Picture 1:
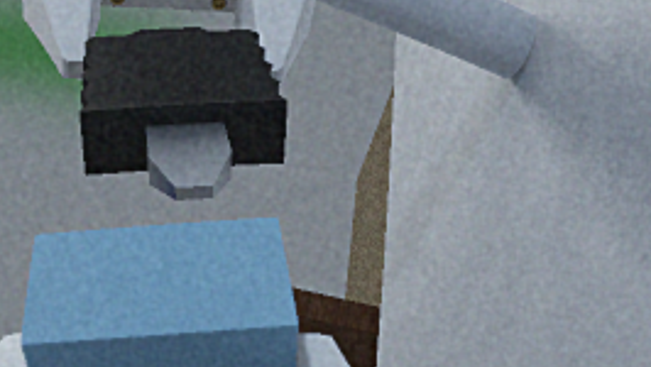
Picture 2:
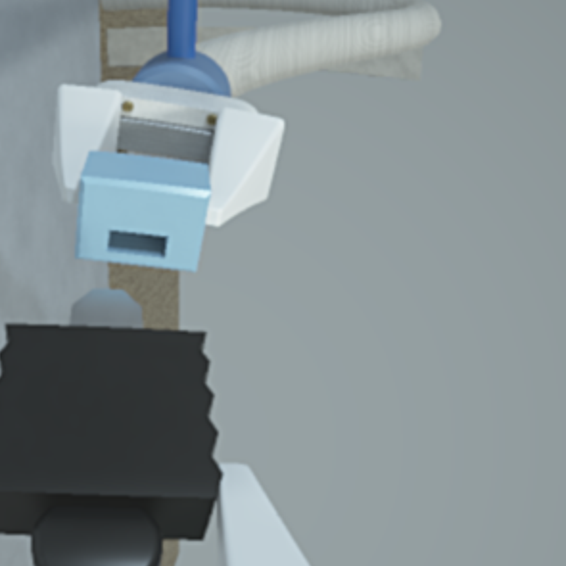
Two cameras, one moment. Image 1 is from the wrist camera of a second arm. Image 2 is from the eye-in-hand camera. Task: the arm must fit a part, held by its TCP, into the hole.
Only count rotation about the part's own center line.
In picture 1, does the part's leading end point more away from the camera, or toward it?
Toward
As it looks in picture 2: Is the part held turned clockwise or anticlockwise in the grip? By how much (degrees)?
Clockwise, 5 deg
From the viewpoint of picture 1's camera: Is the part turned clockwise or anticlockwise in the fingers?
Anticlockwise
